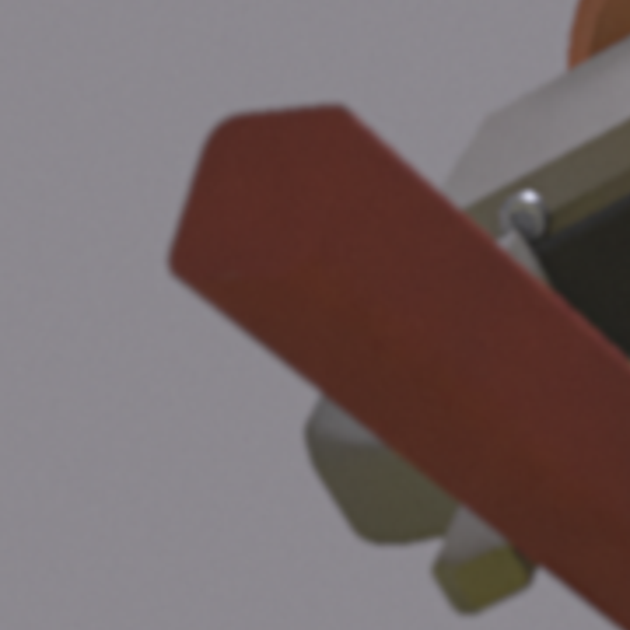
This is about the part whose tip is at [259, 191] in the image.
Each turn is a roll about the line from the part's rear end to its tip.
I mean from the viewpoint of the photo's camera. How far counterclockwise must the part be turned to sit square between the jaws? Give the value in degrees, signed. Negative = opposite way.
+28
